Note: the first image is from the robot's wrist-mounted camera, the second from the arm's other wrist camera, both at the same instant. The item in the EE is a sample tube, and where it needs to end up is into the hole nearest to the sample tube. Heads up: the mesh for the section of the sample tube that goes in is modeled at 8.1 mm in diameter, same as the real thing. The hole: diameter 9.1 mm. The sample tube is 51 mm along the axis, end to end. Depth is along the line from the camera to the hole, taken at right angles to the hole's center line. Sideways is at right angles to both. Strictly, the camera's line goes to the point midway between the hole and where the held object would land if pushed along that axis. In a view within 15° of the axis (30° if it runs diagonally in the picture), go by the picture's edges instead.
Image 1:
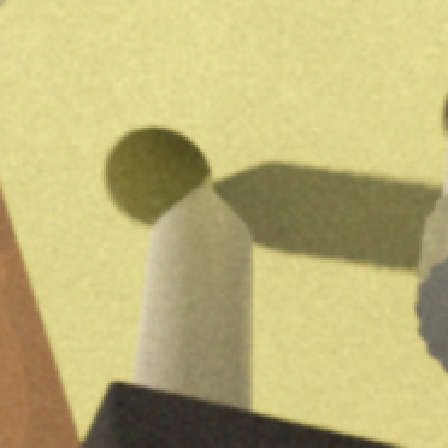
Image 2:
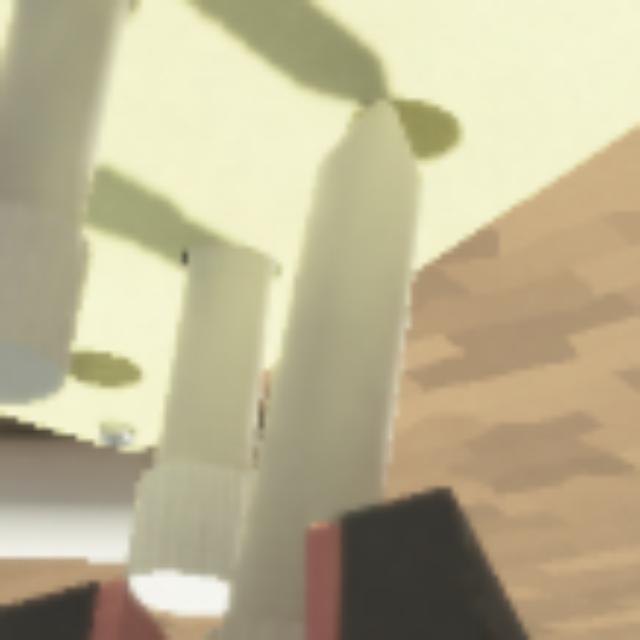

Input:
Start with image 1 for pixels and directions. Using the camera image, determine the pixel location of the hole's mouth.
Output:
(158, 179)
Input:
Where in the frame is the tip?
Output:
(203, 197)
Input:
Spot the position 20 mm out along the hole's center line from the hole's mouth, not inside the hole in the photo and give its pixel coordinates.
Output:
(92, 311)
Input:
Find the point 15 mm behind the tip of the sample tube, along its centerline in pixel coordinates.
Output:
(197, 307)
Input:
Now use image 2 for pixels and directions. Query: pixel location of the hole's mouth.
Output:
(403, 132)
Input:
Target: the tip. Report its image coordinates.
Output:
(382, 109)
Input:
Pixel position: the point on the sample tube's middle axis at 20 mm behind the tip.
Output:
(345, 327)
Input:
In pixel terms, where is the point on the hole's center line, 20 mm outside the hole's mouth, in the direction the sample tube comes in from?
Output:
(391, 374)
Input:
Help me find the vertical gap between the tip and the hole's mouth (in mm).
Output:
0.3 mm
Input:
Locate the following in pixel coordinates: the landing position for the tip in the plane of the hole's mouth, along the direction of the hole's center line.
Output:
(382, 105)
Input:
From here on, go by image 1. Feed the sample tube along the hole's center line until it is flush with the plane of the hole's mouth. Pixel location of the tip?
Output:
(204, 195)
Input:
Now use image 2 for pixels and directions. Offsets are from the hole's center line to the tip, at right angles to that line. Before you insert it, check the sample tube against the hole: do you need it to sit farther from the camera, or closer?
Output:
Farther
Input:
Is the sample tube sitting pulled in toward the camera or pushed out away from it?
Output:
Pulled in toward the camera, 3.6 mm.
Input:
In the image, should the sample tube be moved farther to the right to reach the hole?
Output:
Yes
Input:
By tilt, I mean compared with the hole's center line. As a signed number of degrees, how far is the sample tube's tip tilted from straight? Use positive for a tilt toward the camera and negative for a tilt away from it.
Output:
-9.5°
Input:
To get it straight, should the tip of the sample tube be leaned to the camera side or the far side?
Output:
Lean it 9.5° to the camera side.
